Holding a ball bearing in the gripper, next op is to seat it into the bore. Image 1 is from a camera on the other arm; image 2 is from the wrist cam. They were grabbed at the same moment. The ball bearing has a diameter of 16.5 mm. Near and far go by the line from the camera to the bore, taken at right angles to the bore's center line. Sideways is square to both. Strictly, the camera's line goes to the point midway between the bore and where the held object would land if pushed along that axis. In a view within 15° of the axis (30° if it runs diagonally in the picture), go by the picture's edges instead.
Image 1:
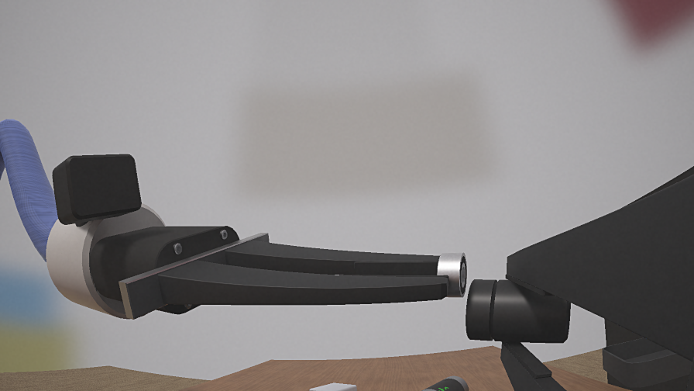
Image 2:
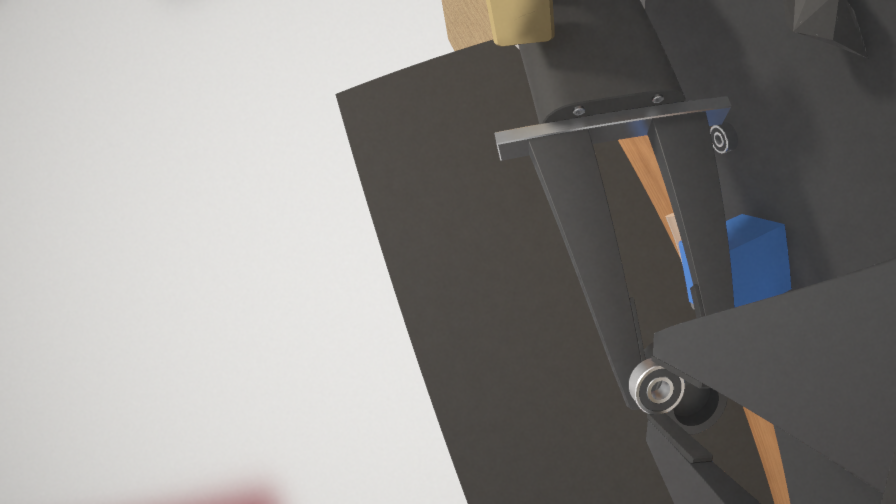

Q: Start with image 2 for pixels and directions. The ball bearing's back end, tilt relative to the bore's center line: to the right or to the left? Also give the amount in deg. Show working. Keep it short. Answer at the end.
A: Leading end at (653, 382)
10 mm back along its center line: (662, 392)
If it were straight, that would be at (662, 394)
The difference has a component of 1.3 px to the right
At about 3.34 px/mm, that's 1.3 / 3.34 = 0.4 mm
Its back end leans asin(0.4 / 10) = 2° that way, so its leading end points to the left
Answer: 2° right
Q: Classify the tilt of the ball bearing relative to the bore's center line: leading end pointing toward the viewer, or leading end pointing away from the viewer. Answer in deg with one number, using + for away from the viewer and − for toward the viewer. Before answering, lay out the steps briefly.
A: If it were straight, the ball bearing would be seen about 28° from end-on
It's seen about 26° from end-on
Its back end leans 28 - 26 = 2° toward the viewer, so its leading end points away from the viewer
Answer: +2
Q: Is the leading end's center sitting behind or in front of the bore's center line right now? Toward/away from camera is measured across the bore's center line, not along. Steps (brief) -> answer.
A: Image 2: leading end at (653, 382), bore at (696, 403)
Image 1: leading end at (463, 275), bore at (472, 309)
Let g be the gap along the axis, d the offset away from image 2's camera, and s the offset to the right in image 2
s ≈ -6.5 mm
In image 2 it looks -14.9 mm out along the axis: 0.55 g + 0.83 d + 0.03 s = -14.9
In image 1 it looks 4.1 mm out along the axis: 0.98 g - 0.19 d + 0.07 s = 4.1
Solving: g = 1.1 mm, d = -18.4 mm
Answer: in front
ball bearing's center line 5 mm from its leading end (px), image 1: (450, 275)
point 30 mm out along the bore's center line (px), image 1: (403, 305)
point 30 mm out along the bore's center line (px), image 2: (732, 445)
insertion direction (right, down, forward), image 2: [0.12, -0.11, 0.99]
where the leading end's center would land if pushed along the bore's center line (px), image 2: (652, 380)
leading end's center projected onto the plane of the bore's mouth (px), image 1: (466, 275)
